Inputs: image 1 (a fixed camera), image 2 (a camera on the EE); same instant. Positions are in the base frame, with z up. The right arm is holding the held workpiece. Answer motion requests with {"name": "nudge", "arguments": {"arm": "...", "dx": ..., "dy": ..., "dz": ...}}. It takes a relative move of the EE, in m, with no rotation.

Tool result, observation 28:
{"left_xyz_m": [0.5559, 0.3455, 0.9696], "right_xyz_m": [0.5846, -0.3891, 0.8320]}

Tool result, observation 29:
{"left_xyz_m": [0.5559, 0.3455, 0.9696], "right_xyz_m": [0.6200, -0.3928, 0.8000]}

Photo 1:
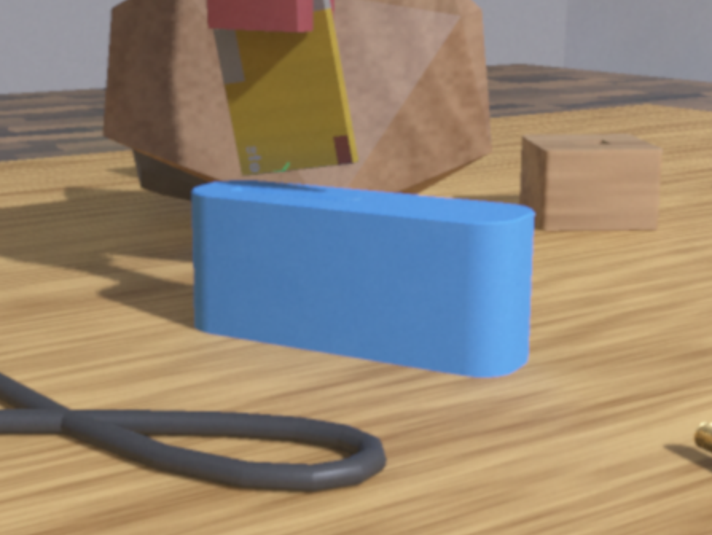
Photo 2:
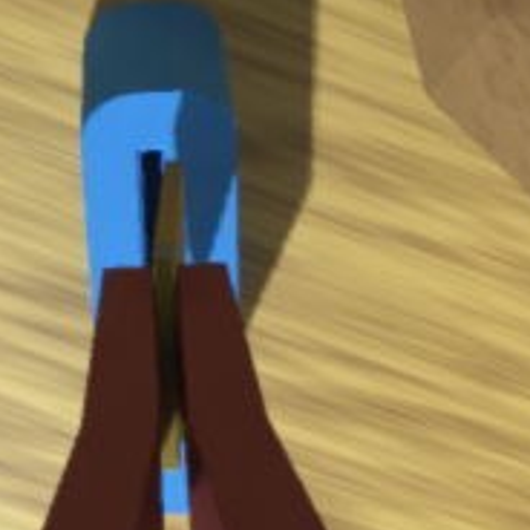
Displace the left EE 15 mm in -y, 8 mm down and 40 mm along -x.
{"name": "nudge", "arguments": {"arm": "left", "dx": -0.0400, "dy": -0.0150, "dz": -0.0080}}
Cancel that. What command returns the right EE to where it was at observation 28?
{"name": "nudge", "arguments": {"arm": "right", "dx": -0.0354, "dy": 0.0037, "dz": 0.0320}}
